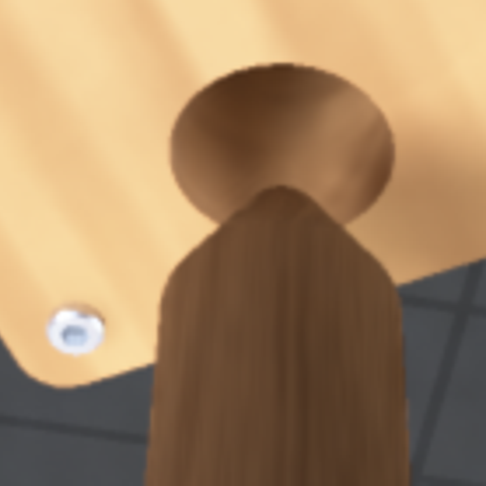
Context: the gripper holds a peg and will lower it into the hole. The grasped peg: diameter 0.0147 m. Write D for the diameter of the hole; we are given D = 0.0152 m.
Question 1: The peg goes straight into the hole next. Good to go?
Yes. It's lined up and straight, so guide it straight in.
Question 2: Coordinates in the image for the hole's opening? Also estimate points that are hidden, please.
(281, 153)
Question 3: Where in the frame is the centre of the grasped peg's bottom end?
(281, 214)
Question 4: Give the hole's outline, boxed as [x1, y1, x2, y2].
[168, 63, 394, 240]
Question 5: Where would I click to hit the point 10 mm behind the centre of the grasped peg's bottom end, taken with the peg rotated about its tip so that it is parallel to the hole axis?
(281, 328)
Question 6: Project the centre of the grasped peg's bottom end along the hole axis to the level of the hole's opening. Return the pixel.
(282, 153)
